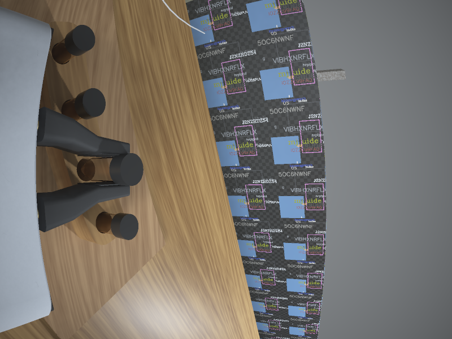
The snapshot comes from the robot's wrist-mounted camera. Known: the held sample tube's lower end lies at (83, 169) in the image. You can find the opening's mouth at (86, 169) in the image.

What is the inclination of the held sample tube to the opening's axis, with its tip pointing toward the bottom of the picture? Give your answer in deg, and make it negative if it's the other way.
-2
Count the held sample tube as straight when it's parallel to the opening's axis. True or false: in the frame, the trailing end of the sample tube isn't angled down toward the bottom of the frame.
False
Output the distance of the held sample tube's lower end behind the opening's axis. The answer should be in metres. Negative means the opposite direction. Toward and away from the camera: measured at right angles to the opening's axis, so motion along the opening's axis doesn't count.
-0.0043
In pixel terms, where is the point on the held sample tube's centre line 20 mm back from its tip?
(100, 169)
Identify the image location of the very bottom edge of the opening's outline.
(86, 181)
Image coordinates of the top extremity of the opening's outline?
(85, 157)
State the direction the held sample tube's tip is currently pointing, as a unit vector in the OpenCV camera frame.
[-0.91, 0.00, 0.42]
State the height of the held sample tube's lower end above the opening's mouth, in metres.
0.0026 m
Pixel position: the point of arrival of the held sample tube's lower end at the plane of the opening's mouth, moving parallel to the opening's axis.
(81, 169)
